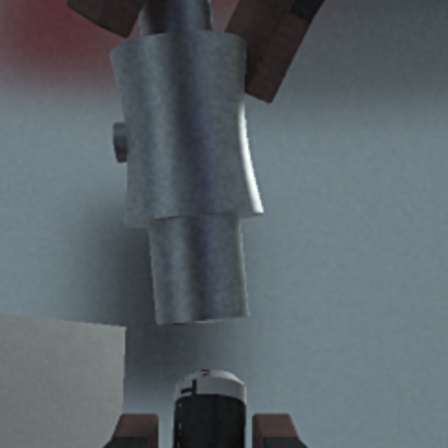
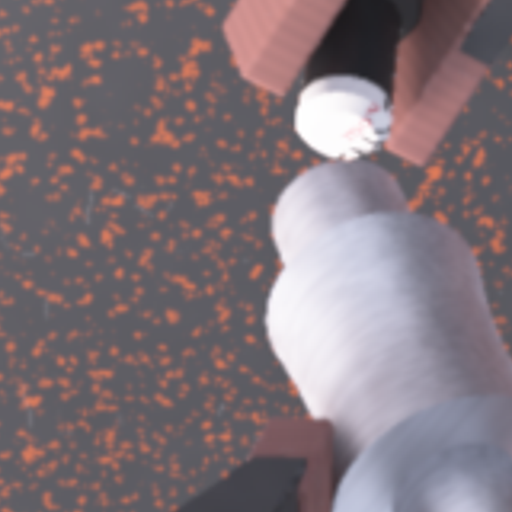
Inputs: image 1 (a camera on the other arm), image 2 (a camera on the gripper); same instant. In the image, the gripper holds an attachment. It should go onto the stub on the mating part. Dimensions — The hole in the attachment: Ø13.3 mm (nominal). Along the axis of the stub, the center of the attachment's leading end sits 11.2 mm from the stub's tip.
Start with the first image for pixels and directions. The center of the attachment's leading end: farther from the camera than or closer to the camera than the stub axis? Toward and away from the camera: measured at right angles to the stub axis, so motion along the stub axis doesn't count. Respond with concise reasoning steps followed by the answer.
The first image: leading end at [203, 321], stub at [211, 377]
The second image: leading end at [338, 214], stub at [342, 135]
Let g be the gap along the axis, d the offset away from the first image's camera, and s the offset to the right in the first image
s ≈ -1.8 mm
In the first image it looks 10.1 mm out along the axis: 0.95 g - 0.32 d = 10.1
In the second image it looks 9.9 mm out along the axis: 0.75 g + 0.58 d - 0.32 s = 9.9
Solving: g = 11.2 mm, d = 1.6 mm
=> Farther

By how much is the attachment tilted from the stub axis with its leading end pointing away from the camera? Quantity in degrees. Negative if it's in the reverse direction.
24
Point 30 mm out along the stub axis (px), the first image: [216, 225]
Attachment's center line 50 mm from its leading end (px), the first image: [178, 51]
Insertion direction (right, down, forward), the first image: [-0.03, 0.87, -0.49]
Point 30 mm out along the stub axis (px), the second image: [317, 326]
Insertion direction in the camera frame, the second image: [0.04, -0.71, 0.70]
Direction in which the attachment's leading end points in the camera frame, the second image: [-0.31, -0.49, 0.82]
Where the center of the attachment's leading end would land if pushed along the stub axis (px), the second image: [346, 148]
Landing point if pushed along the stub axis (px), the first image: [200, 380]

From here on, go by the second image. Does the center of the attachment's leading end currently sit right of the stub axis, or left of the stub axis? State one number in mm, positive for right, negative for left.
0.8
